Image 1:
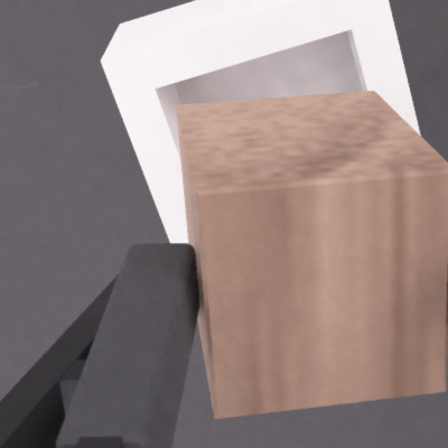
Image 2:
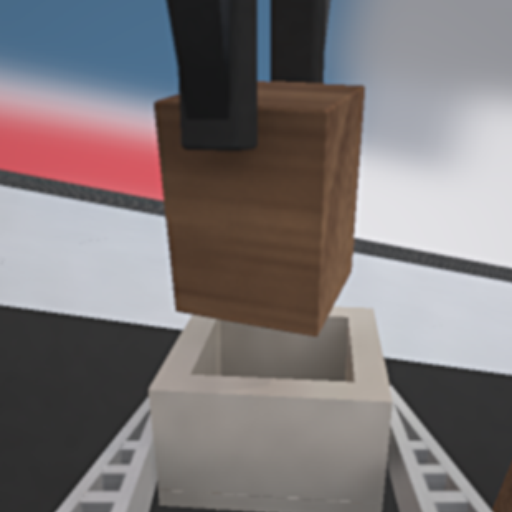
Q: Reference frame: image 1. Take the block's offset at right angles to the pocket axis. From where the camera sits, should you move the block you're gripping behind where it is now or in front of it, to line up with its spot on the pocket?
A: In front
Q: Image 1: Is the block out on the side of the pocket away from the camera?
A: Yes
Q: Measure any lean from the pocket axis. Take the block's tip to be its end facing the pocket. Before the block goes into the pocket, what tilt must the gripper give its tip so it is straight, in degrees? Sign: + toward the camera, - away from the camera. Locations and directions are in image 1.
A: +2°
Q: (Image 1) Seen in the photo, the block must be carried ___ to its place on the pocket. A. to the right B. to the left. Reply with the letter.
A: A
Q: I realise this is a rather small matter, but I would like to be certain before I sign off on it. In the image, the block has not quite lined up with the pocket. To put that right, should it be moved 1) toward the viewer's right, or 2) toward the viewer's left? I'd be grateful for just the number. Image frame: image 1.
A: 1
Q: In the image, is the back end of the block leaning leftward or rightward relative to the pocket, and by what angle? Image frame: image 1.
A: Rightward, 7°
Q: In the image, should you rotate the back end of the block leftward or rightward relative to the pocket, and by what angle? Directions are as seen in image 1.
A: Leftward, 7°
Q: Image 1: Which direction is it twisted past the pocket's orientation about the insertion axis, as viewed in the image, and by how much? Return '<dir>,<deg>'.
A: clockwise,14
